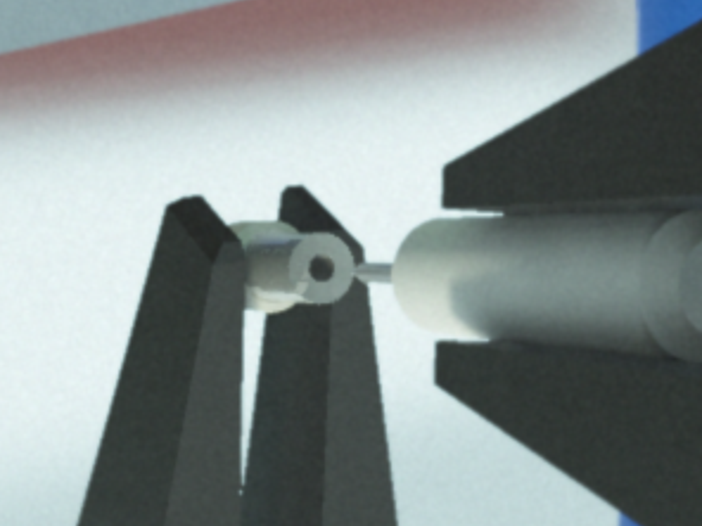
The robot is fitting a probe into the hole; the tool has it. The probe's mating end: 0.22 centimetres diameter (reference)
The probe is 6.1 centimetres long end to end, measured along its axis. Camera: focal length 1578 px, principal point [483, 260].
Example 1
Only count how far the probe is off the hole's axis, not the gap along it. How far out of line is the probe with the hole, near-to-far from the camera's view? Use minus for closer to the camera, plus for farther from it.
+3 mm
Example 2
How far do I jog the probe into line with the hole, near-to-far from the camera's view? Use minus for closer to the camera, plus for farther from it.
-3 mm
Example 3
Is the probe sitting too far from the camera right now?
Yes
